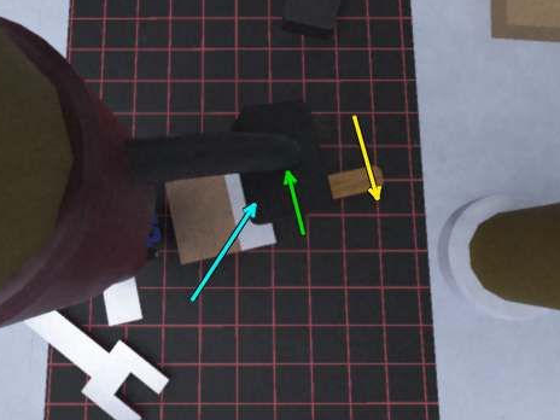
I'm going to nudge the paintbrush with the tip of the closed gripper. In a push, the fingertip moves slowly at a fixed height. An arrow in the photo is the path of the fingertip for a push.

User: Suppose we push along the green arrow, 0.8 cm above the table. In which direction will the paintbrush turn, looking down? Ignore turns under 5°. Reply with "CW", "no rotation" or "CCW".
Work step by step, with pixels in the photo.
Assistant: The push goes from [303, 233] to [287, 172].
In the photo, it goes mostly up.
The center of mass is at [253, 205].
The push's line passes right of the center of mass.
Pushing up, right of the center of mass, turns it counterclockwise.
Answer: CCW
